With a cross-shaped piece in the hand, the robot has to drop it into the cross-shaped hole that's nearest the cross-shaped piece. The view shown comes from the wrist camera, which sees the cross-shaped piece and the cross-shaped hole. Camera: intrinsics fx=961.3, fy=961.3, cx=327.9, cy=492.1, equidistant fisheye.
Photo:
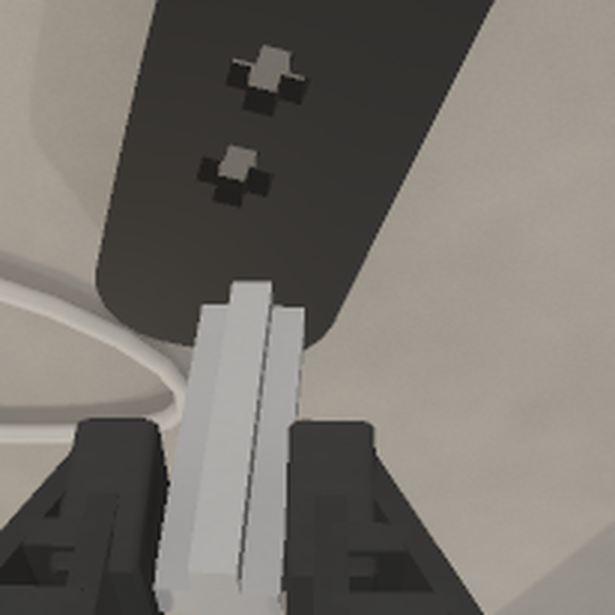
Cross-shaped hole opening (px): (267, 81)
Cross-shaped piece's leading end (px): (254, 319)
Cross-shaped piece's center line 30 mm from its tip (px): (220, 577)
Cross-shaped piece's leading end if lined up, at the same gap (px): (241, 319)
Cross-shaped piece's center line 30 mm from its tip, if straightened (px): (233, 580)
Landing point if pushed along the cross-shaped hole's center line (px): (277, 81)
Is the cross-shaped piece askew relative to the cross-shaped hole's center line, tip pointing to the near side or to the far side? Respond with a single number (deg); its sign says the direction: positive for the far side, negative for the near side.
0
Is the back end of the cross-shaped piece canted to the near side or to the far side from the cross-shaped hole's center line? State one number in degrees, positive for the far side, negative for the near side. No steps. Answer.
0
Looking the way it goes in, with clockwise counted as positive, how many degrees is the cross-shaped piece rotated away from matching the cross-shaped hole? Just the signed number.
-17
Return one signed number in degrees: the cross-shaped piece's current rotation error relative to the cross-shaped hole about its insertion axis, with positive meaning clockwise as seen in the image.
-17
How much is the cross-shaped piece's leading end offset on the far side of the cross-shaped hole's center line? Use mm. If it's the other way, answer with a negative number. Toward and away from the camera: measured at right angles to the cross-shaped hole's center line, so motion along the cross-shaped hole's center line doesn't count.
-0.3
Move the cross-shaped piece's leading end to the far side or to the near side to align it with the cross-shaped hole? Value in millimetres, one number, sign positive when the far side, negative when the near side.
0.3
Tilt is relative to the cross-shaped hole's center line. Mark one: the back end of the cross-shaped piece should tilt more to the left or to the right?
right
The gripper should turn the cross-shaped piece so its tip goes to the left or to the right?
So the tip goes to the left.
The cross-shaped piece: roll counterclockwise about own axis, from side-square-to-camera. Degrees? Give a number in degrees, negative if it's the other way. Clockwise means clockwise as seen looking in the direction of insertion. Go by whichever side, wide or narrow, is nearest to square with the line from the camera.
8
